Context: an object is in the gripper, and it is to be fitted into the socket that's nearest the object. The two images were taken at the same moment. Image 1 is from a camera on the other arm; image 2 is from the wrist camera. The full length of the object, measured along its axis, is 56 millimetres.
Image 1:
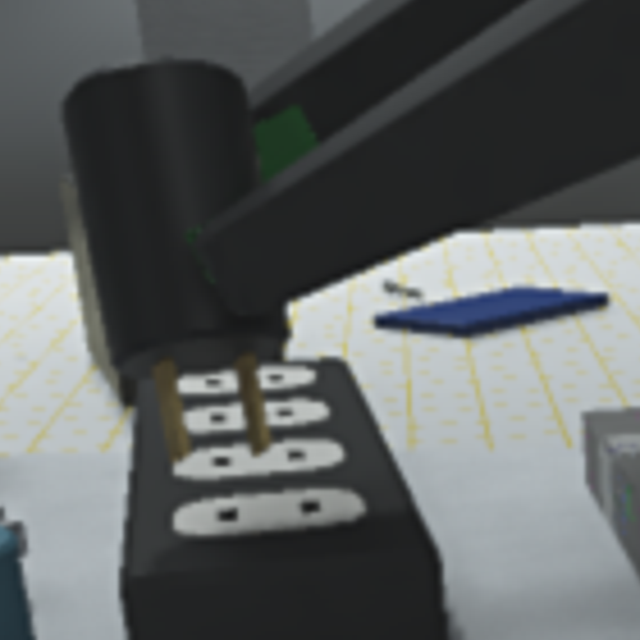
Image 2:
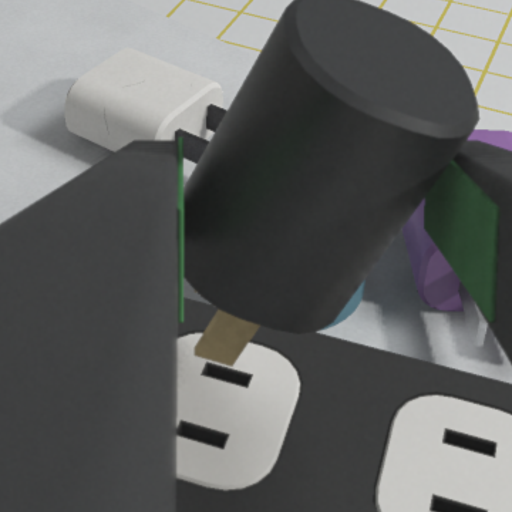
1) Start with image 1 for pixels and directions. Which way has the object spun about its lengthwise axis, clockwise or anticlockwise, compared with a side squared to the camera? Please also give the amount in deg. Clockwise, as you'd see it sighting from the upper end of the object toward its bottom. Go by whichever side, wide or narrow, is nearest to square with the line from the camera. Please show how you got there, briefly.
Across its bottom, its midline runs from (176, 460) to (266, 453)
Square to the camera, that would run from (174, 463) to (269, 450)
So it's rolled about 19° anticlockwise
Answer: 19° anticlockwise
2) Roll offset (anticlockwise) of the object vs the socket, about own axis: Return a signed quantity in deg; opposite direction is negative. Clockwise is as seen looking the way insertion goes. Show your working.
Across its bottom, its midline runs from (176, 460) to (266, 453)
Matched to the socket, that would run from (174, 463) to (269, 450)
So it's rolled about 19° anticlockwise
Answer: 19
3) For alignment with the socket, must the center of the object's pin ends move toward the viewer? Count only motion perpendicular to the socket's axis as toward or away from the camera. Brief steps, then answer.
Image 1: bottom at (222, 456), socket at (269, 510)
Image 2: bottom at (211, 326), socket at (214, 403)
Let g be the gap along the axis, d the offset away from image 1's camera, and s the offset to the right in image 1
s ≈ -6.0 mm
In image 1 it looks 8.8 mm out along the axis: 0.97 g + 0.24 d = 8.8
In image 2 it looks -1.2 mm across the axis (right is positive): 0.96 d - 0.26 s = -1.2
Solving: g = 9.8 mm, d = -2.9 mm
Answer: No
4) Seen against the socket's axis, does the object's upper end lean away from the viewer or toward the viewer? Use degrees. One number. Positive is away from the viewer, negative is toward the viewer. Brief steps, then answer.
If it were straight, the object would be seen about 78° from end-on
It's seen about 99° from end-on
Its upper end leans 99 - 78 = 21° away from the viewer, so its bottom points toward the viewer
Answer: 21
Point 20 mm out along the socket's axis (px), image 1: (252, 383)
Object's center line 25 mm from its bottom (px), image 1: (191, 294)
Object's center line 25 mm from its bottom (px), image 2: (281, 217)
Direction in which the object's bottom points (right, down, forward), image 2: [-0.39, 0.76, 0.52]
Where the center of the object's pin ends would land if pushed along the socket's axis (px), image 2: (209, 371)
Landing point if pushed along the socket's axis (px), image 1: (230, 519)
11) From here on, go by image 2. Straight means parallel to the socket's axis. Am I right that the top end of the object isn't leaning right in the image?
No
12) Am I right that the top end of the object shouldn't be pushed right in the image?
Yes
